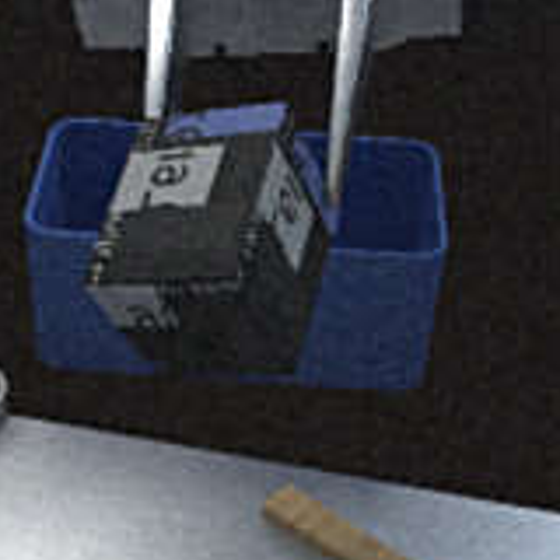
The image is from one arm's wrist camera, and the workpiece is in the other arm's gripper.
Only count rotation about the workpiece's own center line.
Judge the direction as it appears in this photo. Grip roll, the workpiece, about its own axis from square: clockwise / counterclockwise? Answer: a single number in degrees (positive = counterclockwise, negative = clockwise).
+15.3
